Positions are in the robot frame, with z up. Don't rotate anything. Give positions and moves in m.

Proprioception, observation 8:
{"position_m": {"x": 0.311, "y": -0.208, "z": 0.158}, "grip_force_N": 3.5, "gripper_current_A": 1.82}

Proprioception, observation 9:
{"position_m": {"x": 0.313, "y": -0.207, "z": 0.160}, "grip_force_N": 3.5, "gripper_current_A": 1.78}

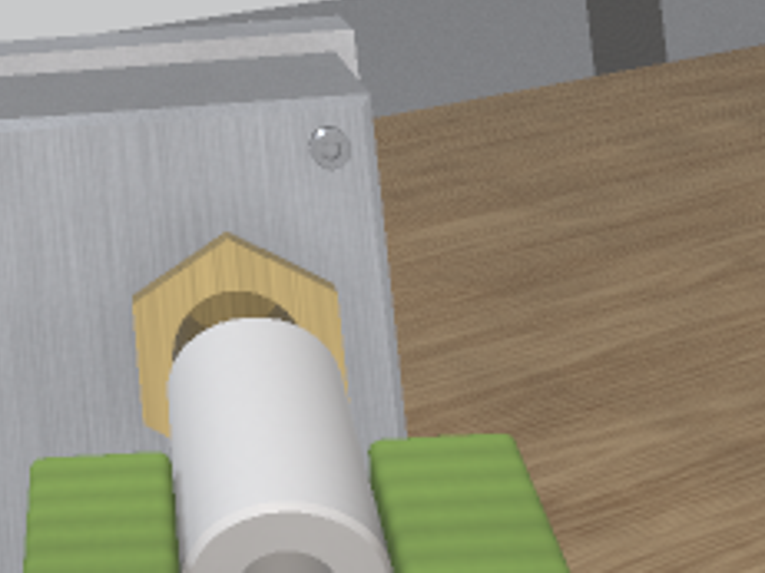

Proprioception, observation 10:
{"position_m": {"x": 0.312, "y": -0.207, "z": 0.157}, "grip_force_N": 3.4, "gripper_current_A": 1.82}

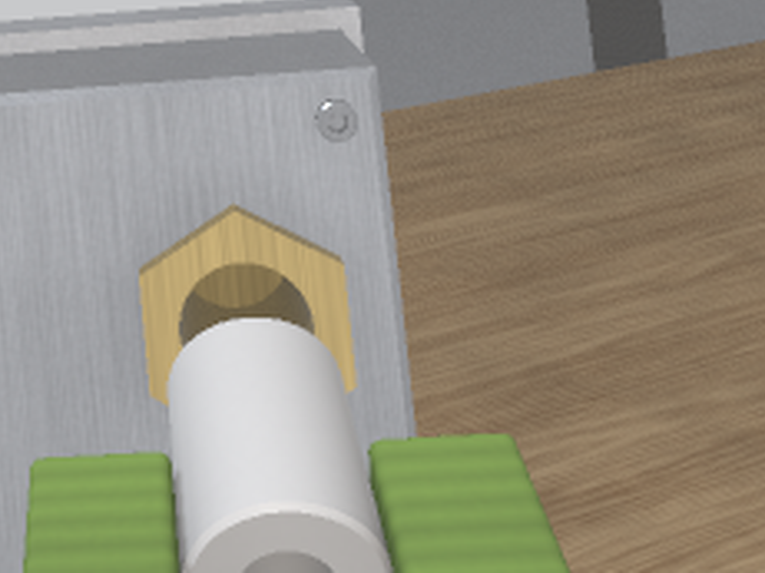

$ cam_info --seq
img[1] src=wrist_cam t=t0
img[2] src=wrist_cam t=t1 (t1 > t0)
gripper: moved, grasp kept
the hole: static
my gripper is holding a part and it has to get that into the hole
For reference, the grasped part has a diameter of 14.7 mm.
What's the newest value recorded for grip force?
3.4 N

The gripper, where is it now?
{"x": 0.312, "y": -0.207, "z": 0.157}

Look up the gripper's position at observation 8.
{"x": 0.311, "y": -0.208, "z": 0.158}
